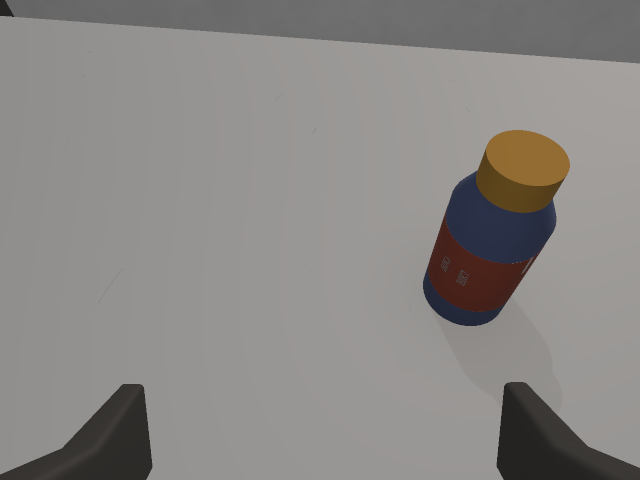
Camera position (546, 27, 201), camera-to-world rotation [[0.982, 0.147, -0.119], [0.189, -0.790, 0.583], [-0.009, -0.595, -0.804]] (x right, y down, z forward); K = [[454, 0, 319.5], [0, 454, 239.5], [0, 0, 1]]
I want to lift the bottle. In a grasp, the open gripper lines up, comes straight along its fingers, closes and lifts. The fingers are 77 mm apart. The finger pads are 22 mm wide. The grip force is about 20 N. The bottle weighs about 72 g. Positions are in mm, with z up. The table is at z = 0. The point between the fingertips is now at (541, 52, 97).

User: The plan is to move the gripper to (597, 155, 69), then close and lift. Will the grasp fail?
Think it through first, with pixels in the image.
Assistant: Open fingertips: (414, 199) and (615, 198)
Their height above the table: 69 mm
Way in: clear.
The fingers overlap it by 24 mm from their tips.
Width at the pads: 39 mm
Once gripped, the pads press on it about 15° from head-on.
Weight: about 72 g
Center of mass: (485, 242)
The pads can hold that.
Answer: No
